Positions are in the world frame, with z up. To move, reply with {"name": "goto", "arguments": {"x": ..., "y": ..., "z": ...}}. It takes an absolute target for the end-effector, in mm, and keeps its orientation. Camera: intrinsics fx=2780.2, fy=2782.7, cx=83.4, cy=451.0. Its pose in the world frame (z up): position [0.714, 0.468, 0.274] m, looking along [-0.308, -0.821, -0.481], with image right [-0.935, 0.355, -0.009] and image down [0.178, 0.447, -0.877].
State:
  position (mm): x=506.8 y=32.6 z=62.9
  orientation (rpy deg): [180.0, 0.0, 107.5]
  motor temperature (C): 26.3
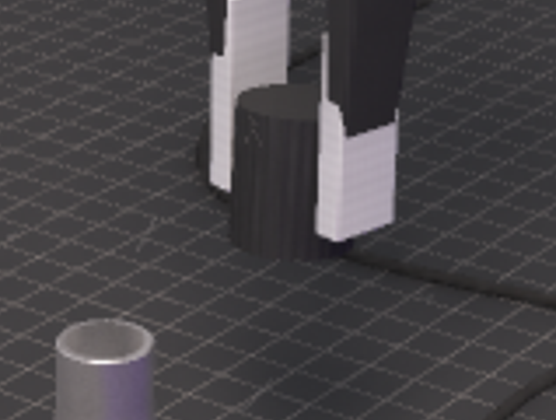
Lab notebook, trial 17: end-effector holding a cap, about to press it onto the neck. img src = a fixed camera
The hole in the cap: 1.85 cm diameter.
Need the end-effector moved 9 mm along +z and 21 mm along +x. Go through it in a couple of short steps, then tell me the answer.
Now at x=506.8 y=32.6 z=62.9
Move by x=21.0 y=0.0 z=9.0
x: 506.8 + 21.0 = 527.8
y: 32.6 + 0.0 = 32.6
z: 62.9 + 9.0 = 71.9
Answer: {"name": "goto", "arguments": {"x": 527.8, "y": 32.6, "z": 71.9}}

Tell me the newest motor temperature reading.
26.3 C
